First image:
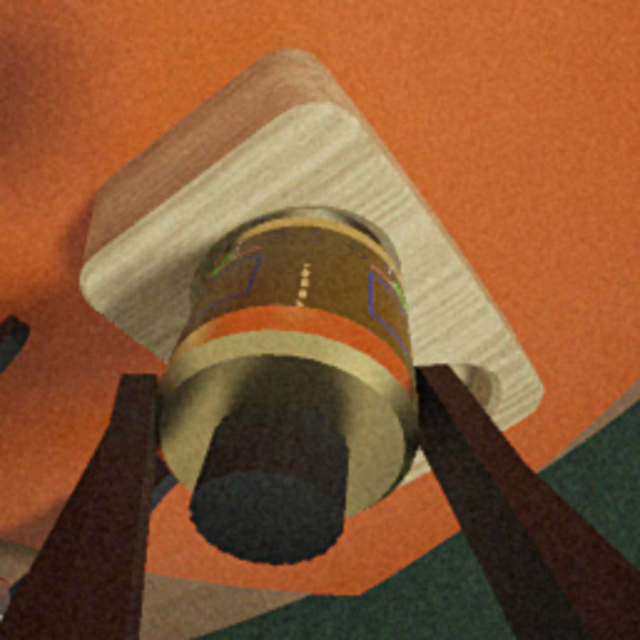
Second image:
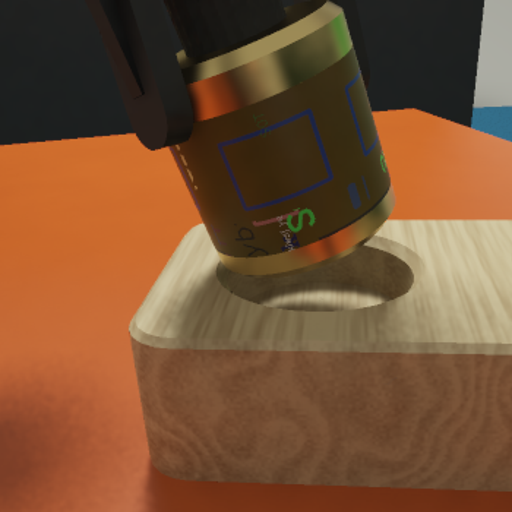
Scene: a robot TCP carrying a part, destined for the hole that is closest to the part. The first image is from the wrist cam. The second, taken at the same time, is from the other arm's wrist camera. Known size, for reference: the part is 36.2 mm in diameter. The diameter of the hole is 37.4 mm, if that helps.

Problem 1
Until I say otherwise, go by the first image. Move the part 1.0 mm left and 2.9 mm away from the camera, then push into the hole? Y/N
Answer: No. Tilt the part's back end 12° right and 14° away from the camera, pivoting on its leading end. Then make that move, and guide it straight in.
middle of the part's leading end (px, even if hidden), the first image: x=305, y=304
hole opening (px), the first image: x=297, y=295
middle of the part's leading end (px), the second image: x=309, y=233
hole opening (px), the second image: x=319, y=265
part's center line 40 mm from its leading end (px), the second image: x=231, y=23
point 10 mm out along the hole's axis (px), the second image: x=319, y=216
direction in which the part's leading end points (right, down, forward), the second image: [0.34, 0.79, 0.52]
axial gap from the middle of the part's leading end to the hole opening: 5.8 mm
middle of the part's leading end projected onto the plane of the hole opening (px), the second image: x=309, y=260
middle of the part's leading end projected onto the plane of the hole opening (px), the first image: x=300, y=283
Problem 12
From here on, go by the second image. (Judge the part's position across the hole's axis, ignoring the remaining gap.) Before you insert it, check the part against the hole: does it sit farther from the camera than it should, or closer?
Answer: Farther
